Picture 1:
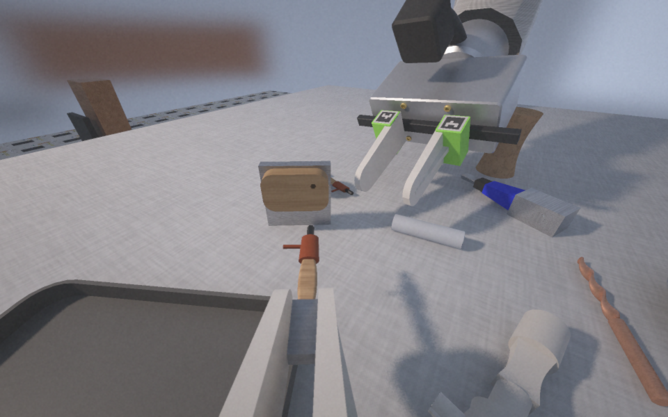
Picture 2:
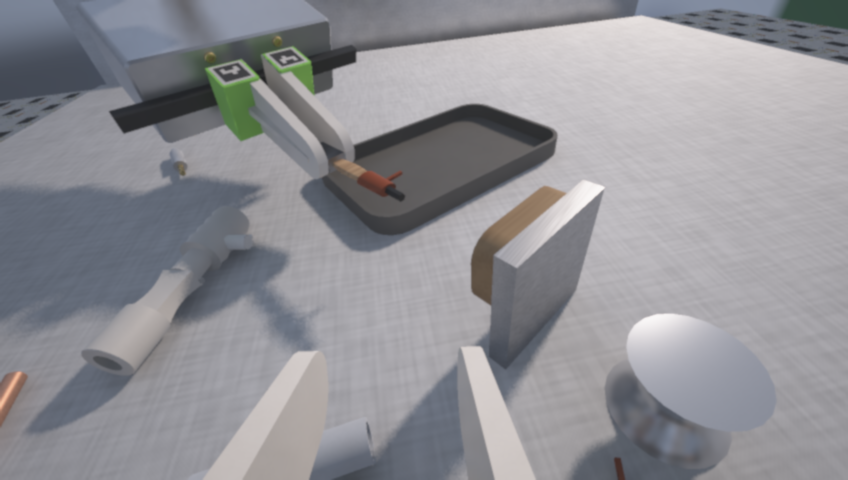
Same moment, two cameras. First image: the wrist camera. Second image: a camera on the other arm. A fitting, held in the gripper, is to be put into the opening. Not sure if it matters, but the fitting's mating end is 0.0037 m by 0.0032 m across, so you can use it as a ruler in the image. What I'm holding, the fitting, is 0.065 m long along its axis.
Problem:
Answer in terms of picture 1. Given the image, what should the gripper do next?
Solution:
It's lined up and straight, so slide it straight in.
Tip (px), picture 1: [310, 227]
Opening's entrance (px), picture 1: [313, 186]
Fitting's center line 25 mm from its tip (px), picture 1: [308, 262]
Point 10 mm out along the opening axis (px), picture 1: [312, 194]
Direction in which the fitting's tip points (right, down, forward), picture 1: [-0.04, -0.56, 0.83]
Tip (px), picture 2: [402, 197]
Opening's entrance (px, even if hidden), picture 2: [491, 246]
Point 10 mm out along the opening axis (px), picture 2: [467, 233]
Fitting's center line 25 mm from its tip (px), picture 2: [364, 177]
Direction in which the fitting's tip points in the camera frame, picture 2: [0.70, 0.42, -0.58]
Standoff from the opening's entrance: 43.6 mm
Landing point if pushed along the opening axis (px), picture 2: [491, 246]
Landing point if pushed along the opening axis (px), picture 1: [313, 186]
